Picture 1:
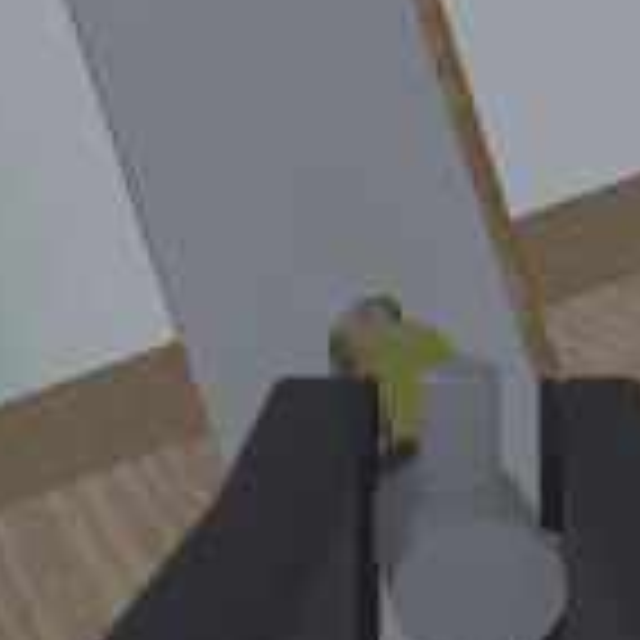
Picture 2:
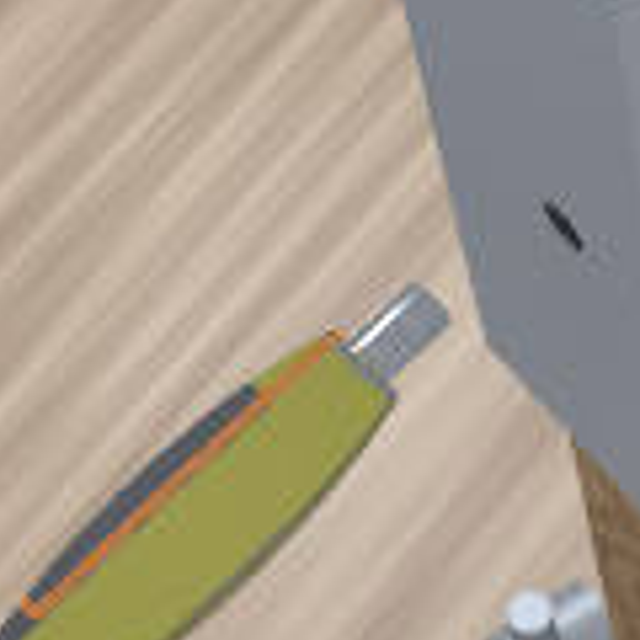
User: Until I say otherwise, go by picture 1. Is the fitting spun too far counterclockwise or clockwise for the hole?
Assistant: Clockwise

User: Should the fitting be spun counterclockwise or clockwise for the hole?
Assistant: Counterclockwise

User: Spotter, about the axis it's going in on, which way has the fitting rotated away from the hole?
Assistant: Clockwise

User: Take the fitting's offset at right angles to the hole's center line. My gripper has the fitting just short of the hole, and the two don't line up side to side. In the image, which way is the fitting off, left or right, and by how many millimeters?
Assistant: Left, 0.6 mm

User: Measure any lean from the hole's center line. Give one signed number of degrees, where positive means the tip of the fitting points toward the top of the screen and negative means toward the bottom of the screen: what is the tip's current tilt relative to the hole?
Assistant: 2.5

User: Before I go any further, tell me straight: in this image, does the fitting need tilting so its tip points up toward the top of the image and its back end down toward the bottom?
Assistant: No

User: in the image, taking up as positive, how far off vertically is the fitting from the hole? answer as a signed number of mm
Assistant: +1.7 mm

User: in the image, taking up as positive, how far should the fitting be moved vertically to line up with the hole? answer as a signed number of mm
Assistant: -1.7 mm

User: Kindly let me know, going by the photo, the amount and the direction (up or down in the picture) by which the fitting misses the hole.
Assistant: Up, 1.7 mm

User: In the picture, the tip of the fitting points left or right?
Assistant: left
